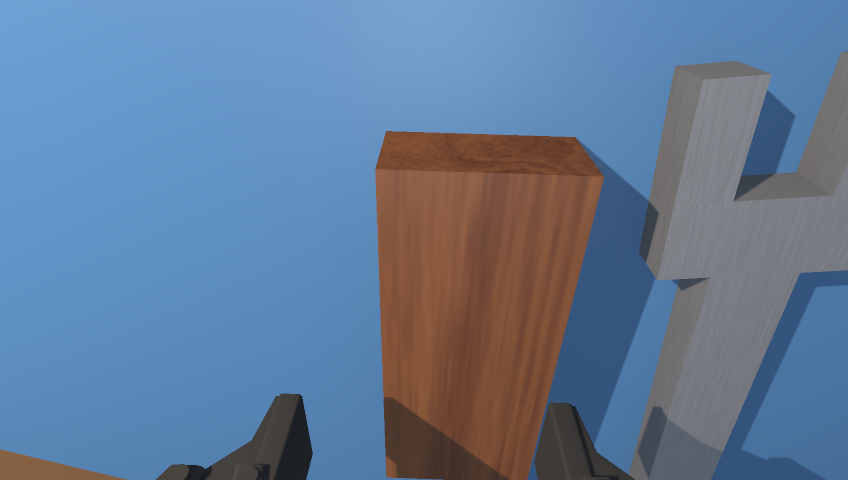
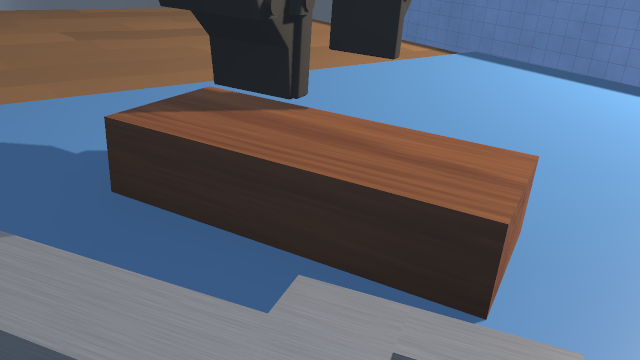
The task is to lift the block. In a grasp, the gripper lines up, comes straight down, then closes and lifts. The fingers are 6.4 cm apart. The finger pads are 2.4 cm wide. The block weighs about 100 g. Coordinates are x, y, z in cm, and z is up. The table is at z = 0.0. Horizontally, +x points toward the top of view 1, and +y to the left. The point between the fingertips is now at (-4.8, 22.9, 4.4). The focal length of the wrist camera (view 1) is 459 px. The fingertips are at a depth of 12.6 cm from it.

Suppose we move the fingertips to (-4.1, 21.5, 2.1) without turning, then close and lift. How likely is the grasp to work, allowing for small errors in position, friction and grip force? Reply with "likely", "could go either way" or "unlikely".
likely
